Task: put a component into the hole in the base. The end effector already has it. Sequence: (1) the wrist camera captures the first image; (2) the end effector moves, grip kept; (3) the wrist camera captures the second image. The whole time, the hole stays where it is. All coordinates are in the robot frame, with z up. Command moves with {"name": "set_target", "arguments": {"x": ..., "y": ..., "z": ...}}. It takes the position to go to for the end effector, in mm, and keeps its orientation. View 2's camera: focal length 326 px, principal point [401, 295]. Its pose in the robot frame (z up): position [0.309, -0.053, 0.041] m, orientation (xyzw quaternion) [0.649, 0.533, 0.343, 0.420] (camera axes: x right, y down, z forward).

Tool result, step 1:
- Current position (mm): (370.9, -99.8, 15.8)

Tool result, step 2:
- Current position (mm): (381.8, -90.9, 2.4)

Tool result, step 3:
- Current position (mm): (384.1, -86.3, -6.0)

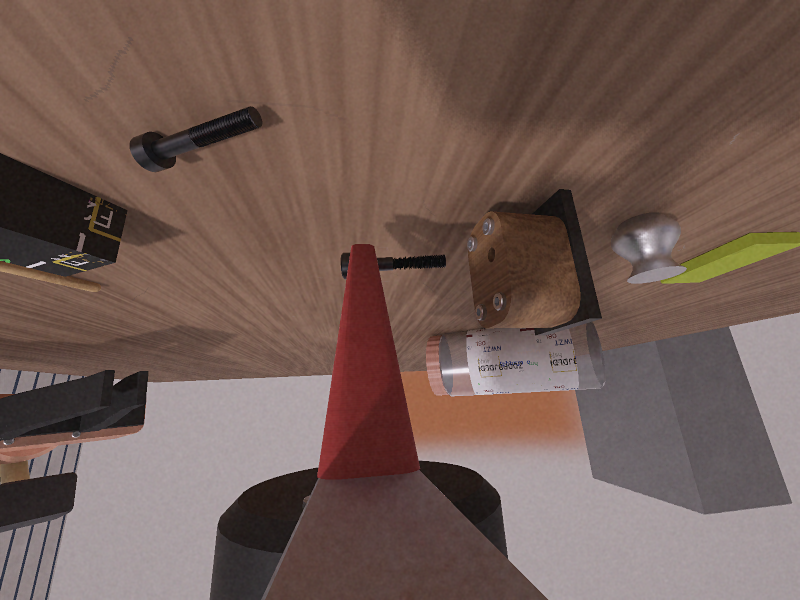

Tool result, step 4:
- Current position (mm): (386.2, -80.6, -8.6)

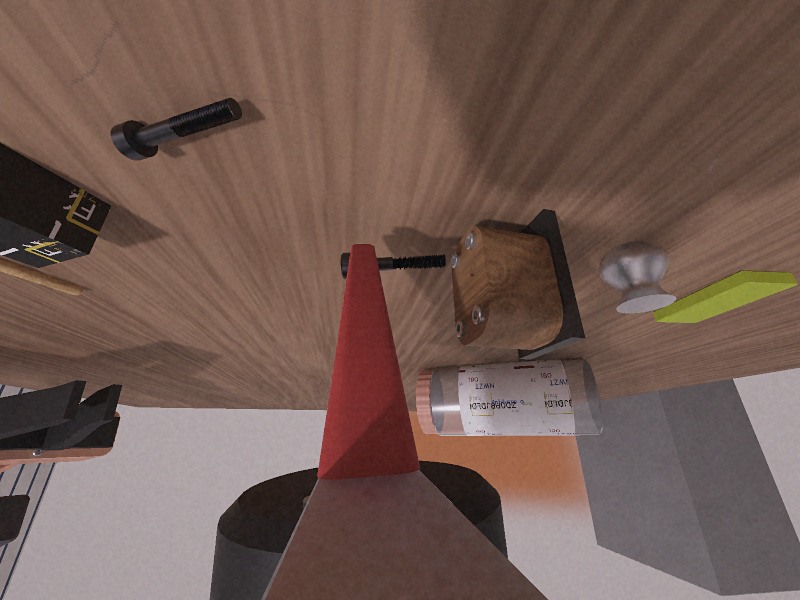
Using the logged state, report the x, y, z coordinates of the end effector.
(386.2, -80.6, -8.6)
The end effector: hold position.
{"name": "set_target", "arguments": {"x": 386.2, "y": -80.6, "z": -8.6}}
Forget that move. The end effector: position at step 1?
(370.9, -99.8, 15.8)
